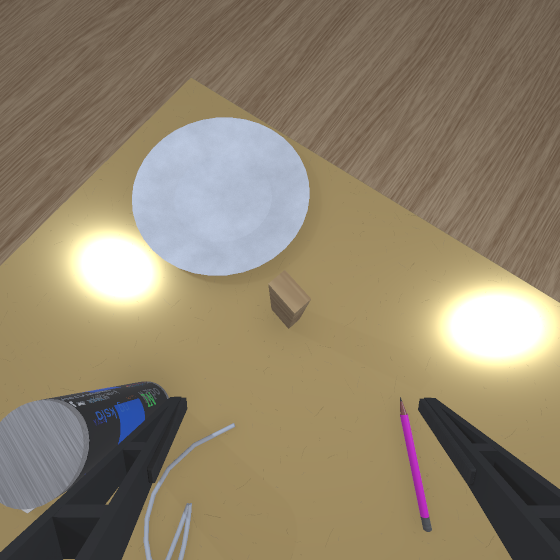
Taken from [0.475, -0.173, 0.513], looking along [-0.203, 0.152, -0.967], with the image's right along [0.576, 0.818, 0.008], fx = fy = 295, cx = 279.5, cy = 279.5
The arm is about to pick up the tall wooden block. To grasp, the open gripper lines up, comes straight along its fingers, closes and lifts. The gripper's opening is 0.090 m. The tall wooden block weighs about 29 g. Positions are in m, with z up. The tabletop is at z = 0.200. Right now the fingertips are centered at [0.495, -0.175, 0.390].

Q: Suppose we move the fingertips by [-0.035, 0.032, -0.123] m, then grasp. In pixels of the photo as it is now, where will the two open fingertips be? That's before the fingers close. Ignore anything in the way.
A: [242, 319] and [350, 320]

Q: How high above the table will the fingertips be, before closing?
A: 0.067 m

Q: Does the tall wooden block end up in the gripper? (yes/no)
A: no
